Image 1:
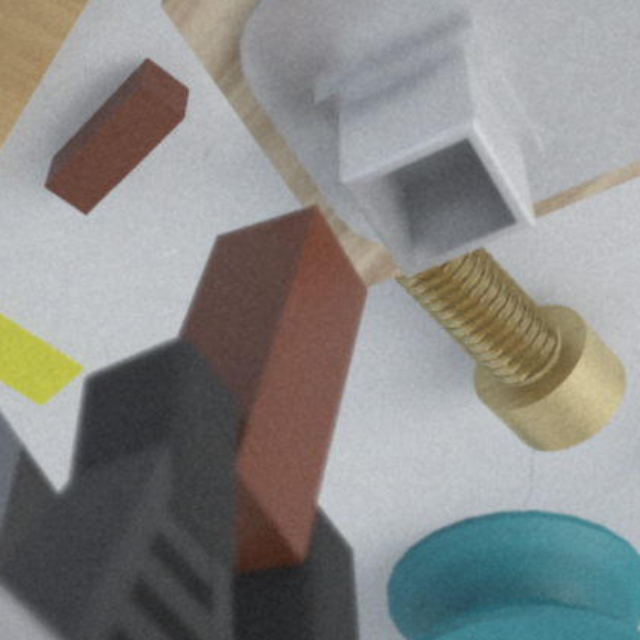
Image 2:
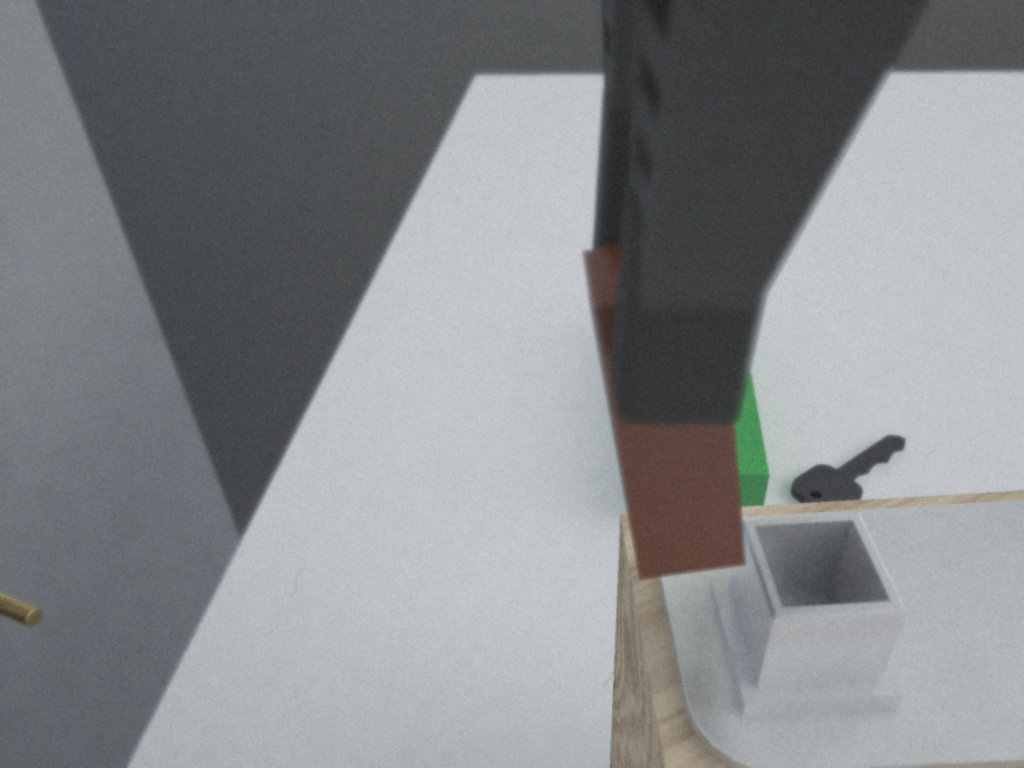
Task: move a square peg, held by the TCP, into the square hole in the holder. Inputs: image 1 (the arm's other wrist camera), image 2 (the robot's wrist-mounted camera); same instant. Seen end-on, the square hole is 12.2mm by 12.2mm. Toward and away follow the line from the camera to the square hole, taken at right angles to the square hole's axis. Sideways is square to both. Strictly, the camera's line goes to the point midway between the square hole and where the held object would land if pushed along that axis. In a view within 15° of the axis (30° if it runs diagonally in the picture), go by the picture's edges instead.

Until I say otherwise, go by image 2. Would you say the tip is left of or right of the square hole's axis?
left
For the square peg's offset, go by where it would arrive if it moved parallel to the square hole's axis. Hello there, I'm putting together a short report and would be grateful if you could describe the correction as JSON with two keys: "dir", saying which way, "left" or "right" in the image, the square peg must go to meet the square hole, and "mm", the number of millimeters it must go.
{"dir": "right", "mm": 15.6}
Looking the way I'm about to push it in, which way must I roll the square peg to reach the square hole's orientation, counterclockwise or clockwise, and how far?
Counterclockwise, 2°.
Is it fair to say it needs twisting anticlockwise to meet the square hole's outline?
Yes
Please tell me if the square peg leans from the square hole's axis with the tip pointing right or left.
right
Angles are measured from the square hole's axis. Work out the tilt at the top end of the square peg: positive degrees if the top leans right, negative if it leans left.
-10°
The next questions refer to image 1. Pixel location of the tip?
(292, 262)
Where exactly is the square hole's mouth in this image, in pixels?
(438, 204)
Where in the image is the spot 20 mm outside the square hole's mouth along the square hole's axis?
(452, 334)
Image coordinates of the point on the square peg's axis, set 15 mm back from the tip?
(261, 359)
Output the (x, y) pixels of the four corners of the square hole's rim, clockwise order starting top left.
(358, 186), (468, 136), (518, 222), (411, 266)
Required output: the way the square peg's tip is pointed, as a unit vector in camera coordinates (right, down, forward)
[0.25, -0.64, 0.73]
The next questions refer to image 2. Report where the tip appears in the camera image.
(683, 534)
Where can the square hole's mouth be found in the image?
(819, 561)
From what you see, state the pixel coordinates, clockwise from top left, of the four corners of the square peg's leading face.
(628, 507), (724, 493), (746, 565), (639, 580)
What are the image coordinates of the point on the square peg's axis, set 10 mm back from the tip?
(675, 471)
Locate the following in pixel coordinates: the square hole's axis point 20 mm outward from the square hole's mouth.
(853, 435)
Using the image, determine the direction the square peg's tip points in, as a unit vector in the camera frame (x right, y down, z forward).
[0.21, 0.81, 0.55]
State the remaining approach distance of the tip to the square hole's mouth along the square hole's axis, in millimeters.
3.1 mm
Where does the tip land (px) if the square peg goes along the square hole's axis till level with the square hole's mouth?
(681, 552)
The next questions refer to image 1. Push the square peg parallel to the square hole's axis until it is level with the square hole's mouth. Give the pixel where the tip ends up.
(293, 244)
